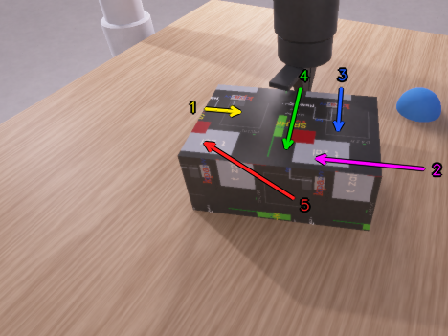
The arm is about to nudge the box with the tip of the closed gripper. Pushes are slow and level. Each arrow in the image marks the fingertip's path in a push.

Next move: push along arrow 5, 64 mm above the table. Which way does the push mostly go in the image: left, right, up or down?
left

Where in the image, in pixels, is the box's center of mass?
(287, 151)

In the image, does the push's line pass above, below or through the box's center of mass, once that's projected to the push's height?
Below it

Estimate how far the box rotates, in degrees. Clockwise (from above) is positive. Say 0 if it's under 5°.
20
